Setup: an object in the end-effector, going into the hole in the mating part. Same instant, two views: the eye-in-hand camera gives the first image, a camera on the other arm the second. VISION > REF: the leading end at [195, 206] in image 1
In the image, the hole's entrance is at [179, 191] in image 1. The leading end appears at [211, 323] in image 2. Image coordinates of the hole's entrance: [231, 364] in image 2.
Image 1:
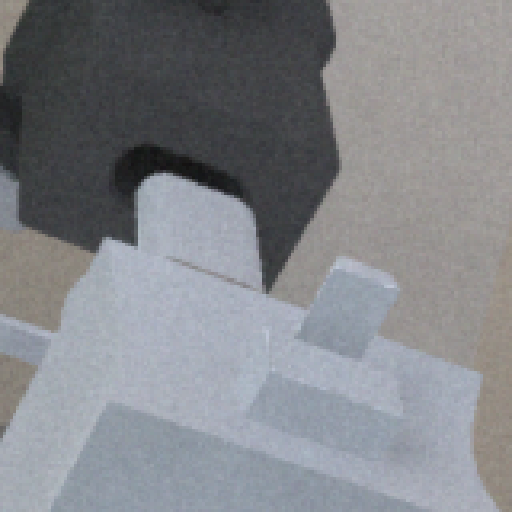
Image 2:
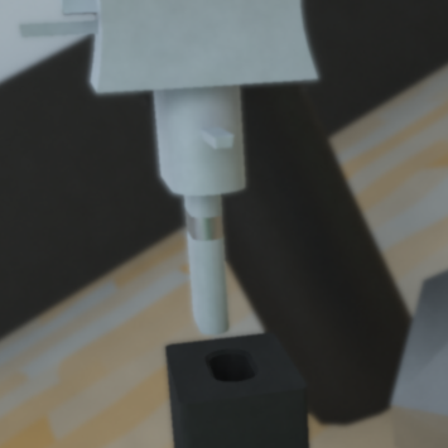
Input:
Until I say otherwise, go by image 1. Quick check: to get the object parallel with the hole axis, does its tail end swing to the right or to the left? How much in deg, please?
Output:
0 deg
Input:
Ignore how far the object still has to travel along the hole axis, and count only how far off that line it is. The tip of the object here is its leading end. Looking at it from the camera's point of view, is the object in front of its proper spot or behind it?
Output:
front
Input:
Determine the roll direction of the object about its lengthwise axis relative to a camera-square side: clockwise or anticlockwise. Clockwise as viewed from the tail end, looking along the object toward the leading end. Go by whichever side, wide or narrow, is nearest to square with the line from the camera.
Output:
Clockwise
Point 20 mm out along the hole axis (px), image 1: [193, 374]
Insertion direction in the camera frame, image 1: [-0.09, -0.48, 0.87]
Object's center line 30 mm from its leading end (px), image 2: [189, 21]
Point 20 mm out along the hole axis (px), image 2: [218, 176]
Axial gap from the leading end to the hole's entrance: 5 mm
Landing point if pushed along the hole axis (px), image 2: [214, 366]
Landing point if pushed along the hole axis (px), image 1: [191, 167]
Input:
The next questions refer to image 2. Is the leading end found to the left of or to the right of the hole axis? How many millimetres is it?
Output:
Left, 2 mm
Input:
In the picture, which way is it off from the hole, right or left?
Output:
left
